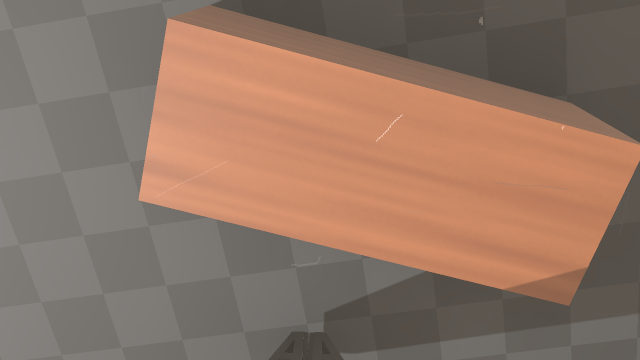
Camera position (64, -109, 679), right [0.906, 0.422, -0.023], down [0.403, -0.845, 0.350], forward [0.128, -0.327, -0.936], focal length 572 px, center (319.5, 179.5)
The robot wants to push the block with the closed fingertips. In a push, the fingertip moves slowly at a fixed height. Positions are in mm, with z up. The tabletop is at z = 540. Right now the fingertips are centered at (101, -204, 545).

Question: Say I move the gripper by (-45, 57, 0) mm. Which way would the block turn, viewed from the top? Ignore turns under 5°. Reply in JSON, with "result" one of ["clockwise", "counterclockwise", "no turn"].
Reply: {"result": "clockwise"}
